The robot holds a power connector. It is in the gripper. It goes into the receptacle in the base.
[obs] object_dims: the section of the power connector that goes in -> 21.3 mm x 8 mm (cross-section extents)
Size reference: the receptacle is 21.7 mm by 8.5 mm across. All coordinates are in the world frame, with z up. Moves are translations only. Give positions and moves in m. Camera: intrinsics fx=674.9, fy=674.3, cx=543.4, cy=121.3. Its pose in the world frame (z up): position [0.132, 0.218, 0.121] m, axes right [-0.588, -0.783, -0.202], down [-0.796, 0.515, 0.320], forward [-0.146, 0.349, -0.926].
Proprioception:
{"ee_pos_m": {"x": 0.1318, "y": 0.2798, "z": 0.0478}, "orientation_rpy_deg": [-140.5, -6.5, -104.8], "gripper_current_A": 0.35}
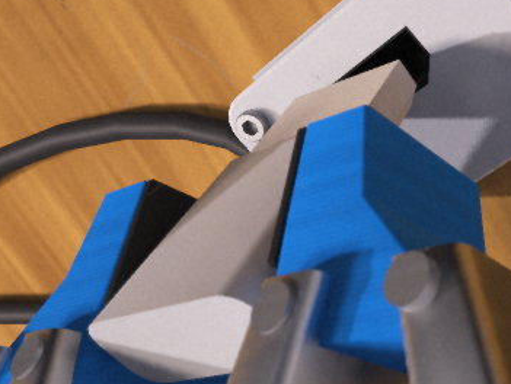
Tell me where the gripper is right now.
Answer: {"x": 0.1318, "y": 0.2798, "z": 0.0478}
